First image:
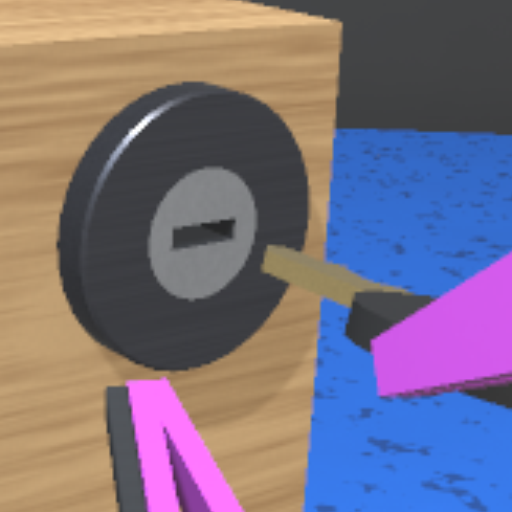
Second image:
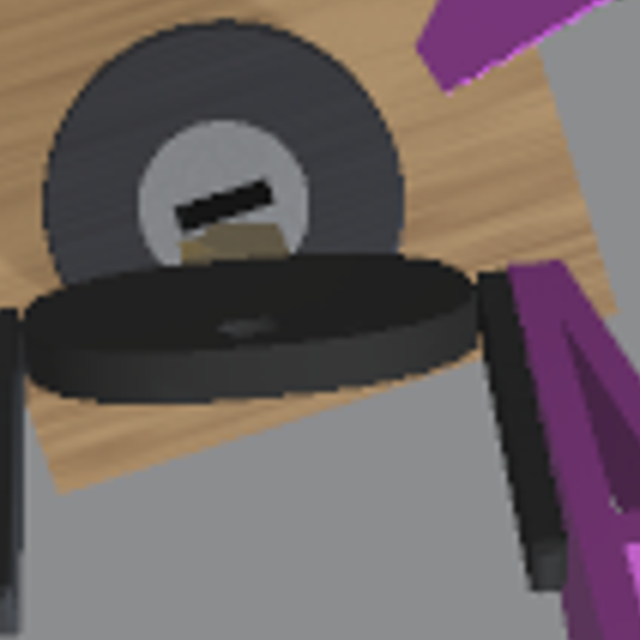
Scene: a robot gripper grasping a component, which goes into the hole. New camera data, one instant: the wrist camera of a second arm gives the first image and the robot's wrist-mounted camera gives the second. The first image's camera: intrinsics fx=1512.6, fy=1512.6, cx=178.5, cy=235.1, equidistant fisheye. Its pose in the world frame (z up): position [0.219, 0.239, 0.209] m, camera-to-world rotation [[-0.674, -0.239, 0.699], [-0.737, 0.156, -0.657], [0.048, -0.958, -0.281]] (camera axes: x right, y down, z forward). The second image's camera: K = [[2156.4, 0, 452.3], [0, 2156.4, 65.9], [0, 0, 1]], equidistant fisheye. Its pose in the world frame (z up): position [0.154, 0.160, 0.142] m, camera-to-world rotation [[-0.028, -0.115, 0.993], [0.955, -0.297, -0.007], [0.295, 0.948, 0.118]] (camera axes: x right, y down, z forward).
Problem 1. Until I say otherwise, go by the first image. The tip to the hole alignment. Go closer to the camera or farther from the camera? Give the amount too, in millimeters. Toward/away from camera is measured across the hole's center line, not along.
0 mm
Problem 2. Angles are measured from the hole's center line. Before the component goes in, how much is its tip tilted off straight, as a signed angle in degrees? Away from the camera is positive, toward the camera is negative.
+2°
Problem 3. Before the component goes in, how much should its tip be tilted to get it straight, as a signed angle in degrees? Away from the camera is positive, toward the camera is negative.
-2°
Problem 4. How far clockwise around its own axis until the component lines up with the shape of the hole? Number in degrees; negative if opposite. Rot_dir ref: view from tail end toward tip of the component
-14
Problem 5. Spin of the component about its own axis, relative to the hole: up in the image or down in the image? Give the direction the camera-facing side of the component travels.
Up
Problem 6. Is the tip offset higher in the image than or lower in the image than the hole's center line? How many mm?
Higher, 1 mm
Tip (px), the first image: (274, 255)
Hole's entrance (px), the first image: (203, 233)
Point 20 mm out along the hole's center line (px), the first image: (340, 289)
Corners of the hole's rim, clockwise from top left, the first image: (172, 228), (235, 217), (233, 239), (171, 250)
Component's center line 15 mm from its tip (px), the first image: (381, 299)
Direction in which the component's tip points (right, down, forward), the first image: [-0.58, -0.25, 0.77]
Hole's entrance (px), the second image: (223, 205)
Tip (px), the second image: (227, 235)
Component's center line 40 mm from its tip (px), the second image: (256, 351)
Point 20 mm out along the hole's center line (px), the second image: (225, 249)
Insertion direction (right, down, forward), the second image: [-0.11, -0.09, 0.99]
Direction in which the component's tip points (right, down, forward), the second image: [-0.14, -0.09, 0.99]
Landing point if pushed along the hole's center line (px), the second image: (226, 213)
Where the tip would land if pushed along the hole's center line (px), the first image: (203, 227)
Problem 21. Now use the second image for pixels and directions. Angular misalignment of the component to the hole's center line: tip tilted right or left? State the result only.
Left
